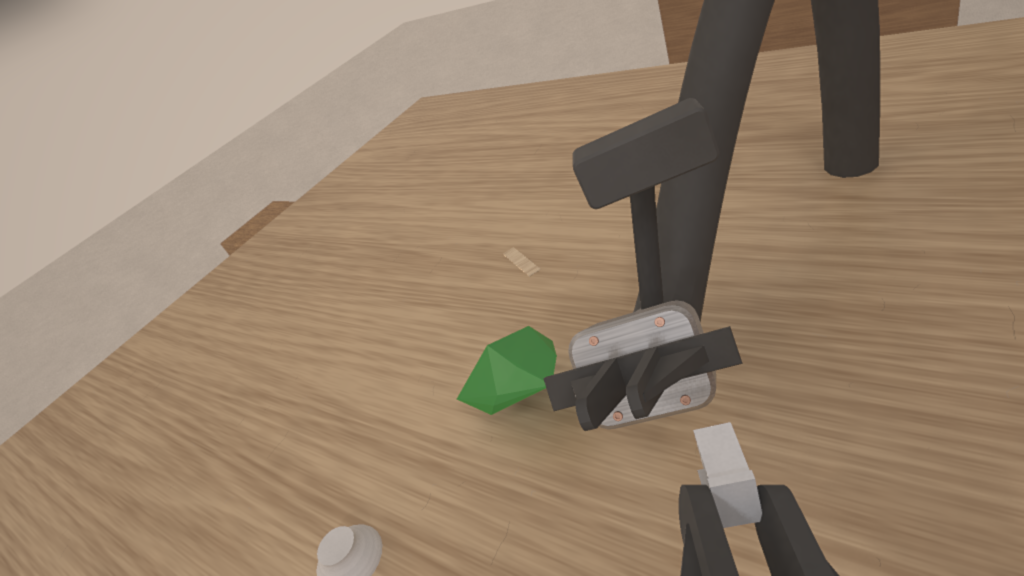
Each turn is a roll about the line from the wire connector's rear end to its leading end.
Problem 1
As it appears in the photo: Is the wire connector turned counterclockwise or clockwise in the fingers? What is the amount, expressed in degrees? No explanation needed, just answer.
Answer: counterclockwise, 17°
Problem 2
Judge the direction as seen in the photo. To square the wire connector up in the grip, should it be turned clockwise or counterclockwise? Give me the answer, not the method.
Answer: clockwise
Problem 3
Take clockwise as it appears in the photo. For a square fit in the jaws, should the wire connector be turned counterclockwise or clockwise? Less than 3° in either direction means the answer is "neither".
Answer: clockwise
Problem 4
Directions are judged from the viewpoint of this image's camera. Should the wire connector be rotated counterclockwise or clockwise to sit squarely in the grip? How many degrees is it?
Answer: clockwise, 17°
